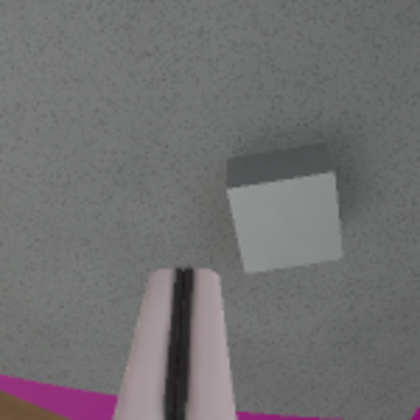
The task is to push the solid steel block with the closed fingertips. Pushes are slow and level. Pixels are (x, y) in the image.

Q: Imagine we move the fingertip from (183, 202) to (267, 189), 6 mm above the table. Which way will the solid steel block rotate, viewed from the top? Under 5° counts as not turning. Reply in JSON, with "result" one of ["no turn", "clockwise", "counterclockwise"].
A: {"result": "clockwise"}
